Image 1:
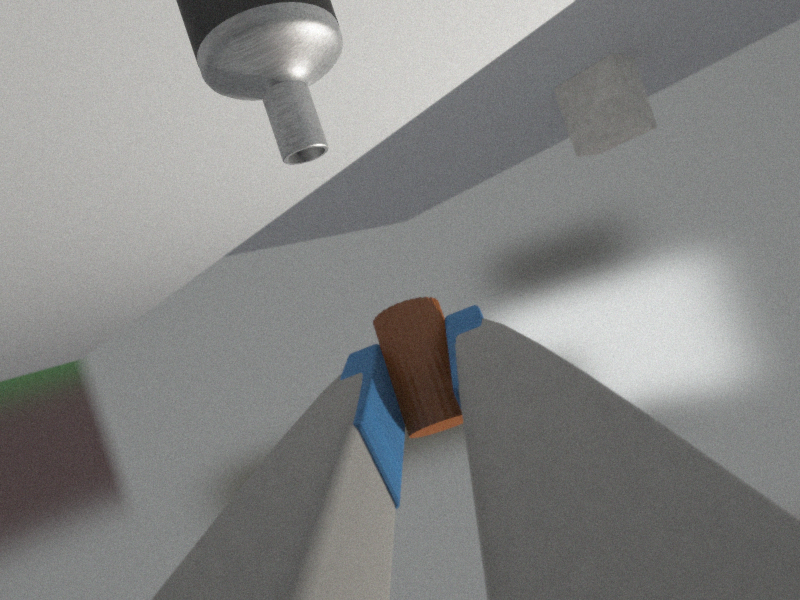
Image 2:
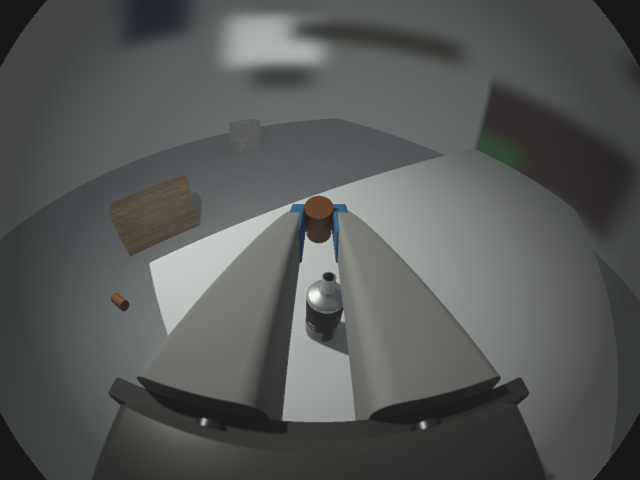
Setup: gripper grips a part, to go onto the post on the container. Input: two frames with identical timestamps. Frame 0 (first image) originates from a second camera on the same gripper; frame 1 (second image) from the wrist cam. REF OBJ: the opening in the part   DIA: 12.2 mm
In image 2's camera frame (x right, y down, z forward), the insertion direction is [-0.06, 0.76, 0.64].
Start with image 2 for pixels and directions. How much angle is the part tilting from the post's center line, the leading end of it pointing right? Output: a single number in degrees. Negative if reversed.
1
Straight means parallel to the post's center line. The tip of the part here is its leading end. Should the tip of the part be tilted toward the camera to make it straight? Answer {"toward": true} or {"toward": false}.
{"toward": true}
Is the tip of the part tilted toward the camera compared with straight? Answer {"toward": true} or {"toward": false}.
{"toward": false}
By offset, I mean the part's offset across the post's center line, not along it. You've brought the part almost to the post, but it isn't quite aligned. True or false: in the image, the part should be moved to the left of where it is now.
False
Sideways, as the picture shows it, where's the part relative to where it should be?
Too far left
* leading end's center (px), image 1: (405, 313)
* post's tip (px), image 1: (306, 155)
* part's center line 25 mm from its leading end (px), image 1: (439, 411)
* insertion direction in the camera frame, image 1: [-0.32, -0.95, 0.01]
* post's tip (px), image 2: (329, 276)
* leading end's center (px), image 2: (318, 232)
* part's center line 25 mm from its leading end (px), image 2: (318, 210)
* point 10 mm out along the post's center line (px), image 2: (330, 268)
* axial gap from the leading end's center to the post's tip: 4.45 cm
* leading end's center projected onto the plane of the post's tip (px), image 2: (315, 276)
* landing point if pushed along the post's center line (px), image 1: (347, 139)
